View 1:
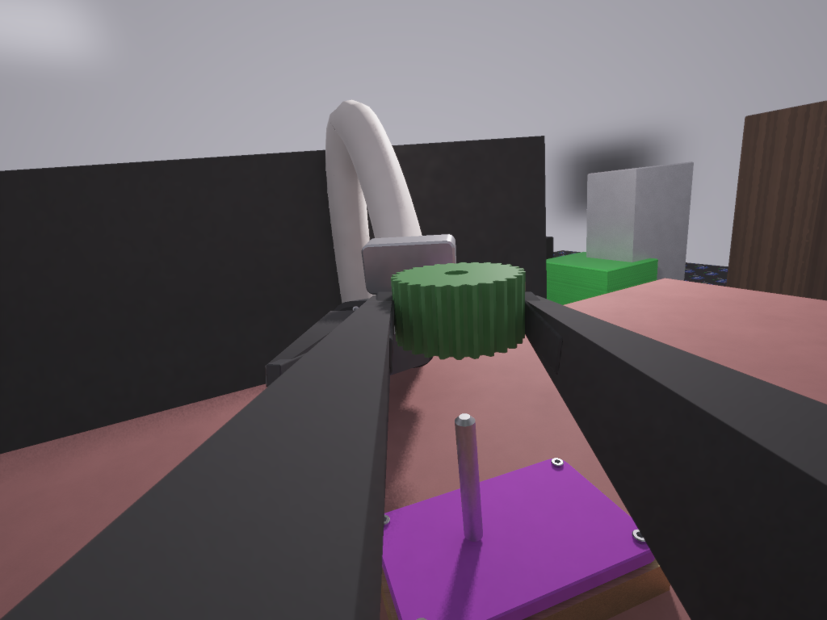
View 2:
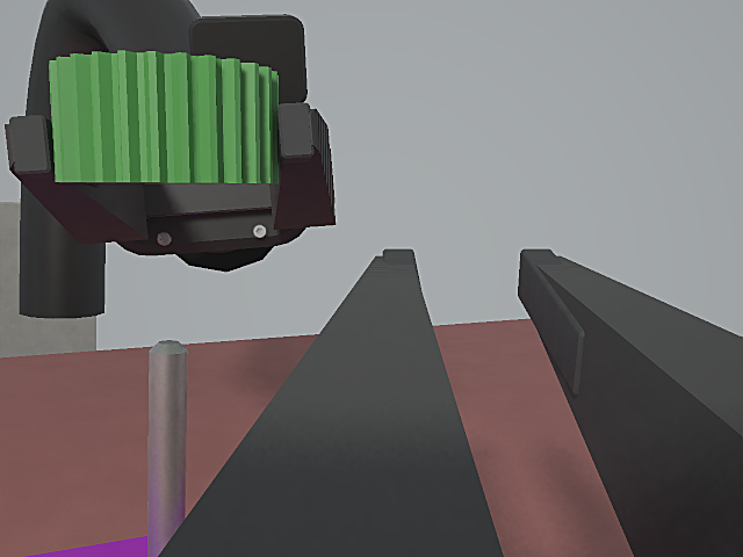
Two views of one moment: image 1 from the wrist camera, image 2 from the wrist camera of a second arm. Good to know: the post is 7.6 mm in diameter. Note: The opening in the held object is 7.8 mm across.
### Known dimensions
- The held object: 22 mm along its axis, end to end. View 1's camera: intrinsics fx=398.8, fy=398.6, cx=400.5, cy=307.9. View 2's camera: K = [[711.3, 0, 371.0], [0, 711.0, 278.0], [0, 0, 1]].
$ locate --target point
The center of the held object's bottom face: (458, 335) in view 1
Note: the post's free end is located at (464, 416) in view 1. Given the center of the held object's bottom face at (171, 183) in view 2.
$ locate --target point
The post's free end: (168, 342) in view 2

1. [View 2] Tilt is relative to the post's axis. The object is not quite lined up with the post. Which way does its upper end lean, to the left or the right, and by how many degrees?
To the left, 2°
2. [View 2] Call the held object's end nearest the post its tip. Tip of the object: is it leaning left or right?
Right.
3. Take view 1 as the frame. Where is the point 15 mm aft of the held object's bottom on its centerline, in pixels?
(457, 292)
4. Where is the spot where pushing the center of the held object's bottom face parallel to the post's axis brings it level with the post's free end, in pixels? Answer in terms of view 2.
(169, 340)
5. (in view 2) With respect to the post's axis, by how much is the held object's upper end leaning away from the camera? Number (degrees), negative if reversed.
-1
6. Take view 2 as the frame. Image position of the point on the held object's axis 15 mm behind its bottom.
(169, 106)
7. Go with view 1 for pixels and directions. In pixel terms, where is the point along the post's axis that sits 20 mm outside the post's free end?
(460, 366)
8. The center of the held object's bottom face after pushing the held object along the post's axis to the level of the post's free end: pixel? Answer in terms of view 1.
(465, 418)
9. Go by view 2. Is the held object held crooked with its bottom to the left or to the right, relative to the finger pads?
left
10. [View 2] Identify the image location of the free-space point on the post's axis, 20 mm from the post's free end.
(169, 243)
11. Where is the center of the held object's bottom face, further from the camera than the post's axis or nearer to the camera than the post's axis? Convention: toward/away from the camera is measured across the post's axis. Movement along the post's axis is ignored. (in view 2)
further
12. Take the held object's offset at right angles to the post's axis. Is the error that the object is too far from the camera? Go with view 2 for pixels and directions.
Yes
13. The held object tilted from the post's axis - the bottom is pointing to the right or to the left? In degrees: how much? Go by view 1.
left, 2 degrees
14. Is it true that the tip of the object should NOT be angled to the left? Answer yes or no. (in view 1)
yes
